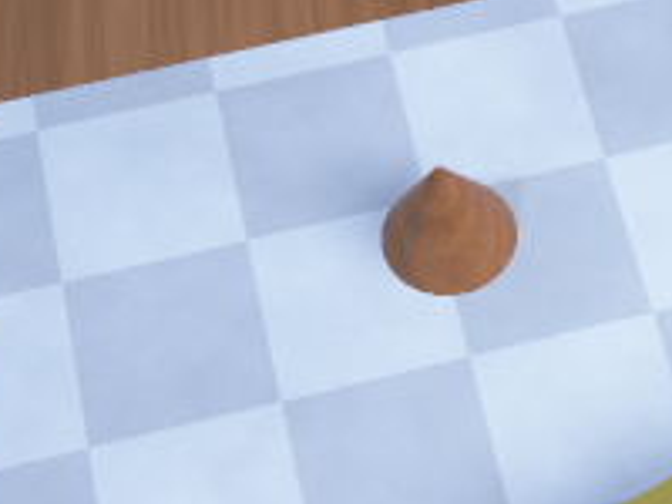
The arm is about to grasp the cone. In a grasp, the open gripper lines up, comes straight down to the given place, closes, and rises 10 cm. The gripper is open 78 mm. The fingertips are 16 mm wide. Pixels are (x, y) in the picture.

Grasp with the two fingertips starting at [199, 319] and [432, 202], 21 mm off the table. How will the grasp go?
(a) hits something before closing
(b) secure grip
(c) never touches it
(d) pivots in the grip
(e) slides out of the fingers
a
